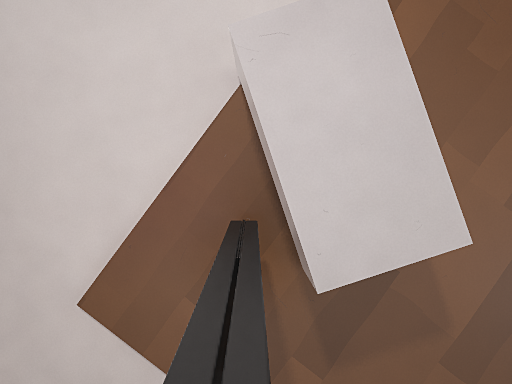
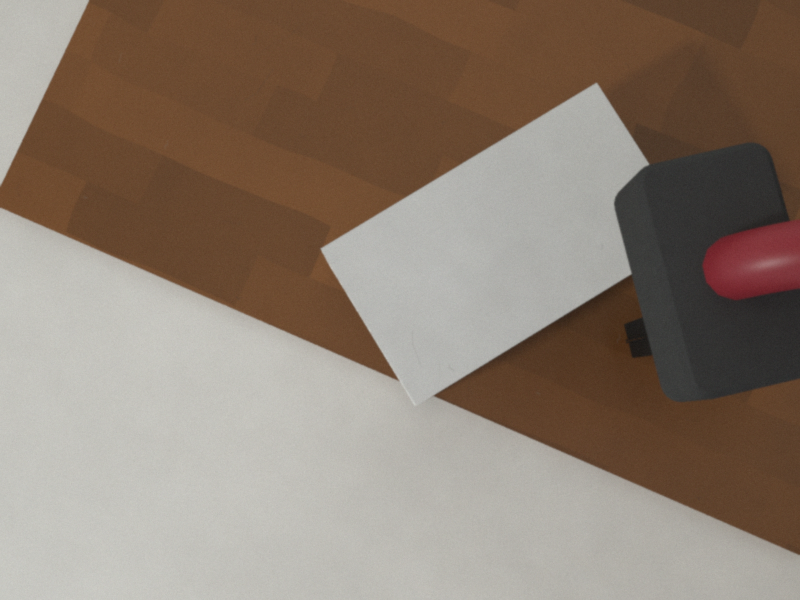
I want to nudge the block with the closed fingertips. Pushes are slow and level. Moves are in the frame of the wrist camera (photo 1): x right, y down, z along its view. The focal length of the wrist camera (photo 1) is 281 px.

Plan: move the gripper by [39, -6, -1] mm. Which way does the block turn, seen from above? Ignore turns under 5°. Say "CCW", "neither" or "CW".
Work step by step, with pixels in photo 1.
The push goes from [244, 234] to [327, 222].
In photo 1, it goes mostly right.
The center of mass is at [335, 142].
The push's line passes below the center of mass.
Pushing right, below the center of mass, turns it counterclockwise.
Answer: CCW

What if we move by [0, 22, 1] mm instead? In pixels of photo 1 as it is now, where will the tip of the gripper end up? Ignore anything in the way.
[244, 279]
